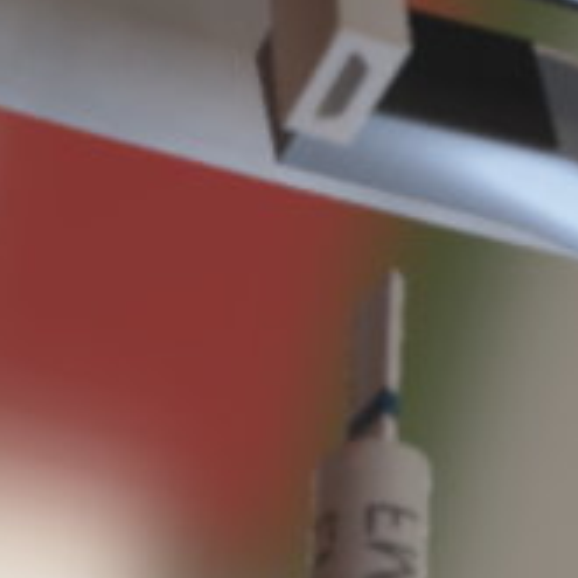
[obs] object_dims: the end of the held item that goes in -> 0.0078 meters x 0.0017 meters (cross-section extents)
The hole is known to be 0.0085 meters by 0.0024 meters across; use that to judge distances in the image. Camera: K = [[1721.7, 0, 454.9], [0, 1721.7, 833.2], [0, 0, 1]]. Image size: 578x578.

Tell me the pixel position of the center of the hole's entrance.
(343, 89)

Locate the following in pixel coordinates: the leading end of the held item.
(380, 292)

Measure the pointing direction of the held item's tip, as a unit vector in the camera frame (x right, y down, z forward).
[0.03, -0.96, 0.29]

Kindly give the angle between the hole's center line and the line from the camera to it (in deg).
46 degrees

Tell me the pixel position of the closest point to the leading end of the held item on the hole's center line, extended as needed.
(360, 247)

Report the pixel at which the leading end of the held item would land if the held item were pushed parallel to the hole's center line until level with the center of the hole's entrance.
(363, 138)

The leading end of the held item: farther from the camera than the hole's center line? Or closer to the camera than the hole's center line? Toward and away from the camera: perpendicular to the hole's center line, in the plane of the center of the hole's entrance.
farther

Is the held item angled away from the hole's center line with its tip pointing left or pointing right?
right

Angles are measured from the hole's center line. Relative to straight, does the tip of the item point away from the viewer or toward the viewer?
toward

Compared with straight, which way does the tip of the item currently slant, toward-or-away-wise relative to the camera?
Toward the camera
